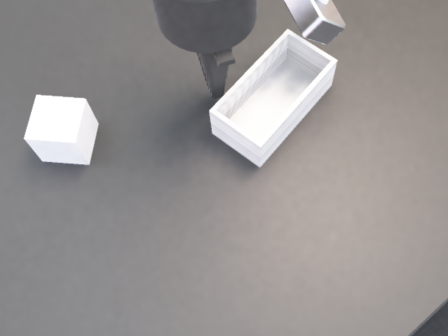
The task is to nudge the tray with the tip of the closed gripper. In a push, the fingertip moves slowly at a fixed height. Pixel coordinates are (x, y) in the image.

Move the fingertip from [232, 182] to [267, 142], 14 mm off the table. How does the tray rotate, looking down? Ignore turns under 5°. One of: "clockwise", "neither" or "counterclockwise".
counterclockwise
